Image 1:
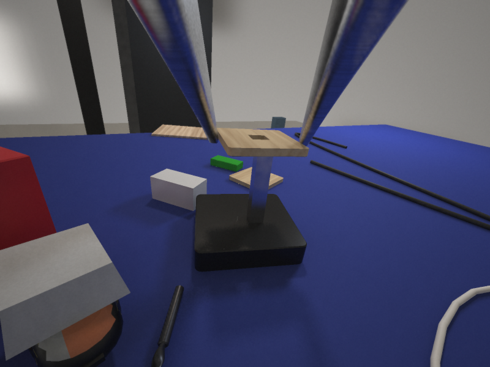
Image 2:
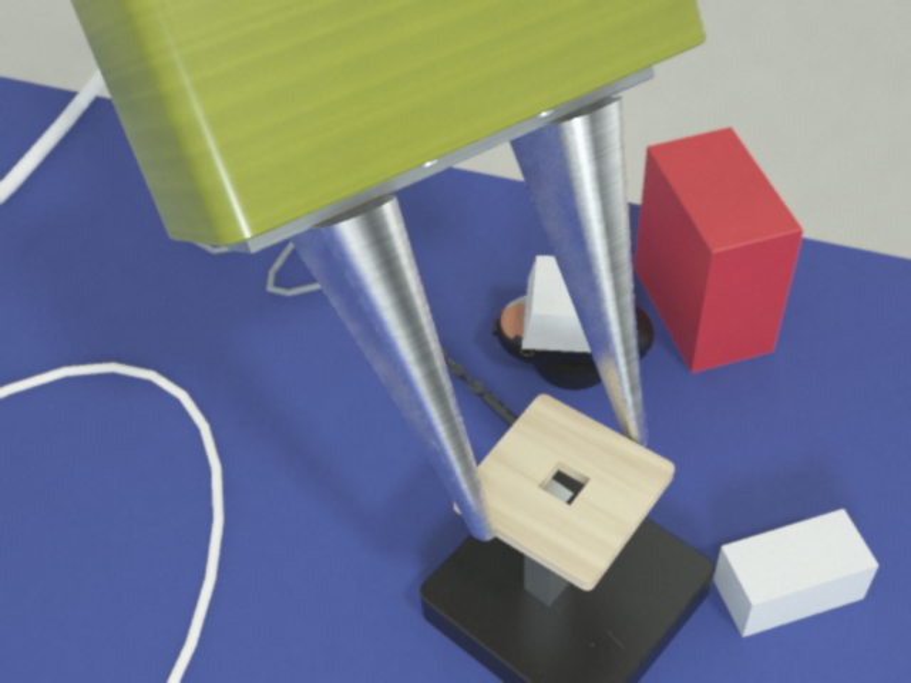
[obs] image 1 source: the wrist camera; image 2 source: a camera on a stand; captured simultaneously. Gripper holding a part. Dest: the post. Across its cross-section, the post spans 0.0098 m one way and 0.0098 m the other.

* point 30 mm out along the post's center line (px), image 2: (550, 433)

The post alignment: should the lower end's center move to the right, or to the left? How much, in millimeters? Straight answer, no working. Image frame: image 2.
left, 4.1 mm

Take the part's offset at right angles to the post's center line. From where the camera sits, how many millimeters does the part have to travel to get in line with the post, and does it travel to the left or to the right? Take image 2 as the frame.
4.1 mm, to the left
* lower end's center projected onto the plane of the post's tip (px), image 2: (563, 492)

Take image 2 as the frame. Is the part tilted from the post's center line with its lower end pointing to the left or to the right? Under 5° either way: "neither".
neither
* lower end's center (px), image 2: (563, 491)

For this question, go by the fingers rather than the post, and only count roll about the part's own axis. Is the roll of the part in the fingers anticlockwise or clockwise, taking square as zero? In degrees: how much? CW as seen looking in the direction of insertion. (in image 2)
anticlockwise, 18°

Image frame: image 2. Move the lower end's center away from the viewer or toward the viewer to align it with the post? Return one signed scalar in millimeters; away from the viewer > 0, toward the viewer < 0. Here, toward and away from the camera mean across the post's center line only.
-1.3

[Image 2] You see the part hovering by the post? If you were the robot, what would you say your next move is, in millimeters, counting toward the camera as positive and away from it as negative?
+1.3 mm
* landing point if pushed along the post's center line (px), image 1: (257, 145)
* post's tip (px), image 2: (548, 495)
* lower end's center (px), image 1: (257, 144)
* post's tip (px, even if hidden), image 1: (264, 146)

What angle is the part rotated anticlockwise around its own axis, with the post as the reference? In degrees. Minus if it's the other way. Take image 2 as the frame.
+5
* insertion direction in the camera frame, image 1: [-0.10, 0.89, 0.44]

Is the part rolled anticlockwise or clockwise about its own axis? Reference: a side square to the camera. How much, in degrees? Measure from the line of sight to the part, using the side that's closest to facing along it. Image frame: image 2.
clockwise, 30°

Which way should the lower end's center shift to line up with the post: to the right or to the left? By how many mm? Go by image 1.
right, 4.1 mm
